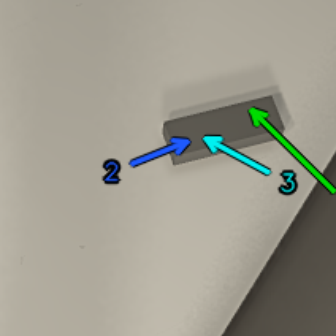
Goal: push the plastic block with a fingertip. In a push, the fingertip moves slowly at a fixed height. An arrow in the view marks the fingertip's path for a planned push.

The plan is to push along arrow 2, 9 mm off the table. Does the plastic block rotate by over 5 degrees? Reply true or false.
false
